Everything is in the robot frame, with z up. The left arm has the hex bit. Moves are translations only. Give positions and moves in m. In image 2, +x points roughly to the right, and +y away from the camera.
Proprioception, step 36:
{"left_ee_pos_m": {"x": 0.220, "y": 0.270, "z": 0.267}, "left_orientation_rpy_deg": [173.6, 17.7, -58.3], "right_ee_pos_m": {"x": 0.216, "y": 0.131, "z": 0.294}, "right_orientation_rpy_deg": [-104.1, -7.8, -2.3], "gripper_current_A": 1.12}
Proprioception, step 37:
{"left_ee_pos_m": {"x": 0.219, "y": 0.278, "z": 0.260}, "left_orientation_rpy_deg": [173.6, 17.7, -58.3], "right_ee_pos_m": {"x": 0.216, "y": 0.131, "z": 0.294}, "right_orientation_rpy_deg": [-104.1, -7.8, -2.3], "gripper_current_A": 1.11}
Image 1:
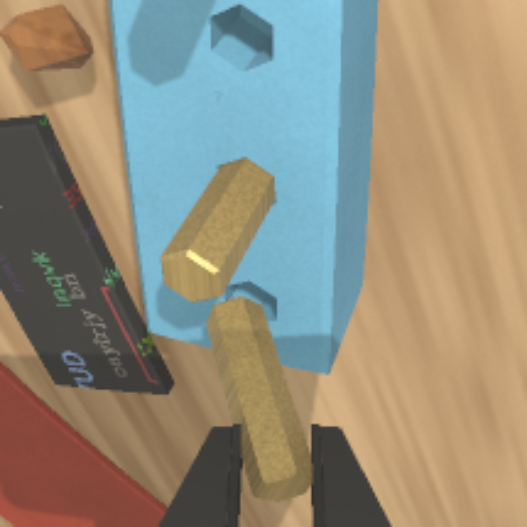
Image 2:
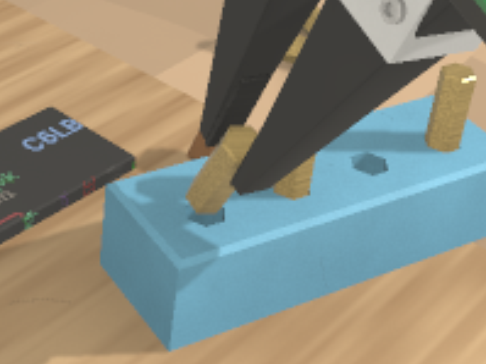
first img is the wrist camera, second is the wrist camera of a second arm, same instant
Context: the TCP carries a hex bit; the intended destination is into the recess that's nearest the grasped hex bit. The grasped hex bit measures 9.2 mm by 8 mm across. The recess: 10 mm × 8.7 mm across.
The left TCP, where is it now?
{"x": 0.219, "y": 0.278, "z": 0.260}
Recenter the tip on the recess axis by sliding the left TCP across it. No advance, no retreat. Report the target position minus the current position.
{"x": 0.001, "y": -0.002, "z": 0.000}
